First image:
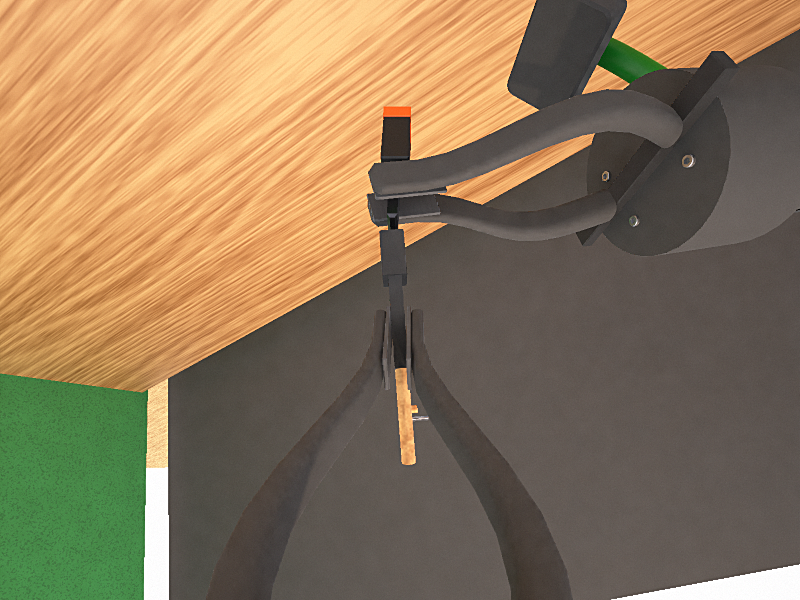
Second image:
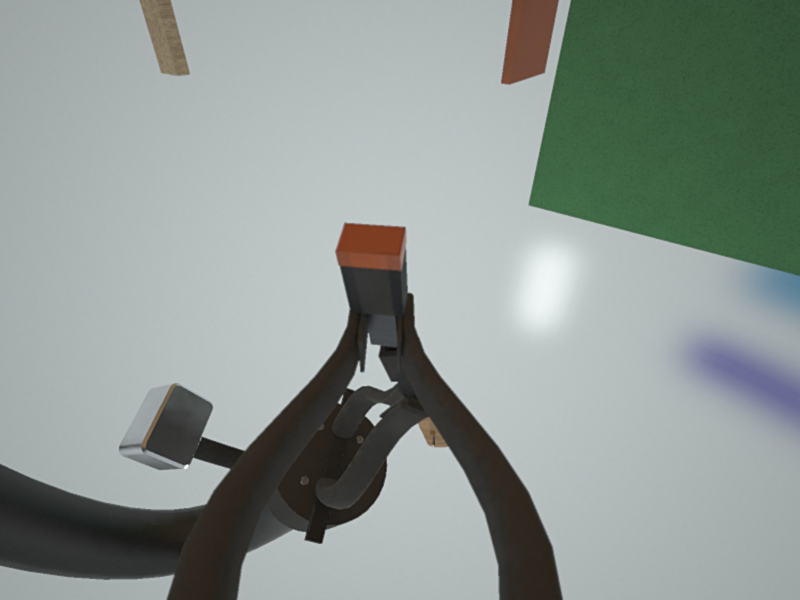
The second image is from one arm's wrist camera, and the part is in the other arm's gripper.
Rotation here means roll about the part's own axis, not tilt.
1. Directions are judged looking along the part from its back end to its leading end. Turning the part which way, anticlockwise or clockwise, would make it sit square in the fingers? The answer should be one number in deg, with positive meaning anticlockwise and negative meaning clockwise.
2.6
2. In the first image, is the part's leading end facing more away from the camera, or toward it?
Away
